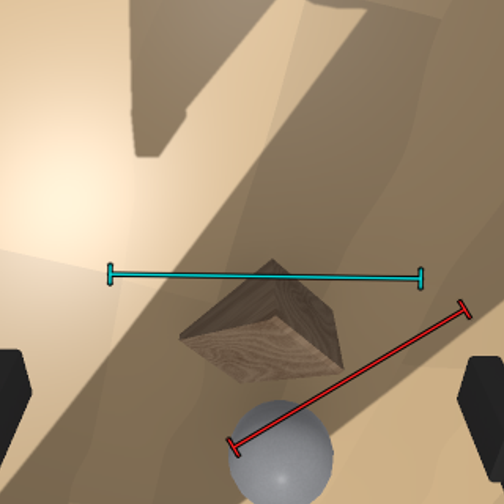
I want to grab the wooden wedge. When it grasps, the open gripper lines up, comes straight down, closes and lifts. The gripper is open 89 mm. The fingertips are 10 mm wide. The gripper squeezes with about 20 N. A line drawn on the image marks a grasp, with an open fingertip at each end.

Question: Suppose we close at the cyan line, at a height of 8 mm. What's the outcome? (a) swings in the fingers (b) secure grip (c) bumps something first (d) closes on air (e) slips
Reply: e
